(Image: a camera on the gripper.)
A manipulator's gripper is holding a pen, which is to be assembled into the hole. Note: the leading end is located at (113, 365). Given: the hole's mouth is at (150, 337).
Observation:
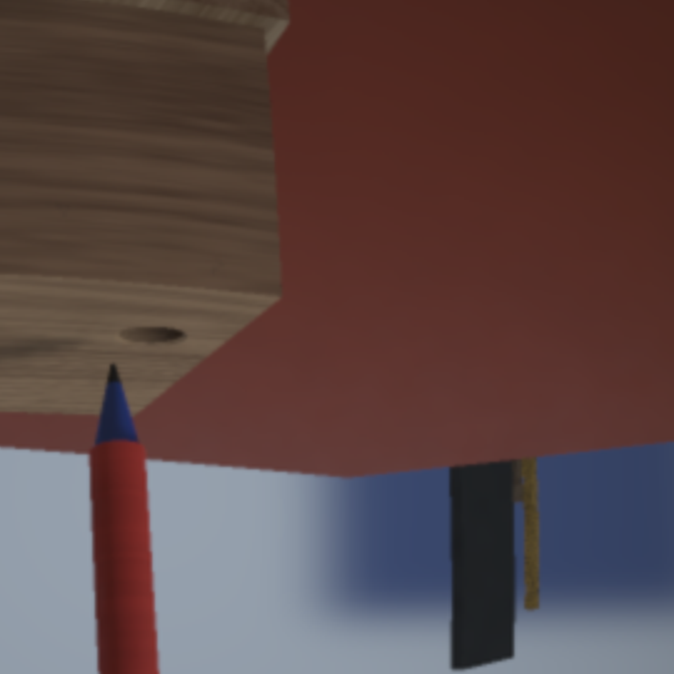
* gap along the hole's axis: 4.1 mm
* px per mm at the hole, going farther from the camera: 2.1
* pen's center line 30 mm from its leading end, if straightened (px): (112, 597)
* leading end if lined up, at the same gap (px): (150, 367)
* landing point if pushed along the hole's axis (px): (113, 334)

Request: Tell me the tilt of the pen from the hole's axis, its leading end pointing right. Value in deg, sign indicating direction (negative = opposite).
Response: -3

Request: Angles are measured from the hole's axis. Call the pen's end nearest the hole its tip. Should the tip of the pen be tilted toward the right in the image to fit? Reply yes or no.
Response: yes

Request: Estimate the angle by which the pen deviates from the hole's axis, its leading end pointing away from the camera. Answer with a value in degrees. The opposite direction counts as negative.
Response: 14
